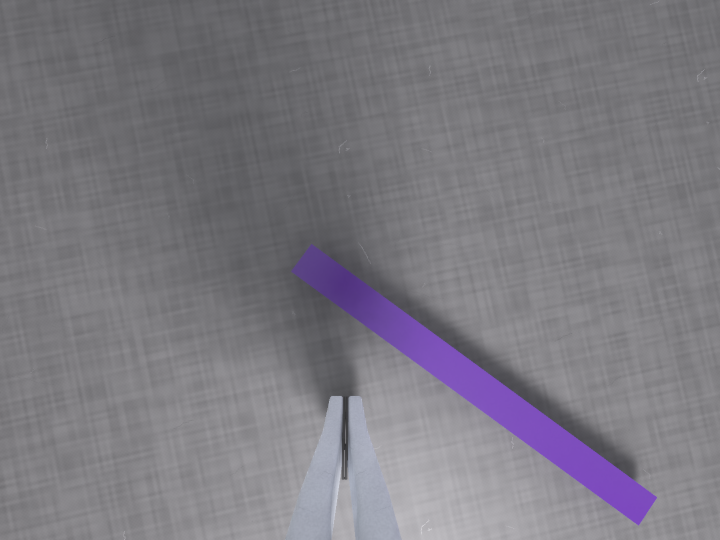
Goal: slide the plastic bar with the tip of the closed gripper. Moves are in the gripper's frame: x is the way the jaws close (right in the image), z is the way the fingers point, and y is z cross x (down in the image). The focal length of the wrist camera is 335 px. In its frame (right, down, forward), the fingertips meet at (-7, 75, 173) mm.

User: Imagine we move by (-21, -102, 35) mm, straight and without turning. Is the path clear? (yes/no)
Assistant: no
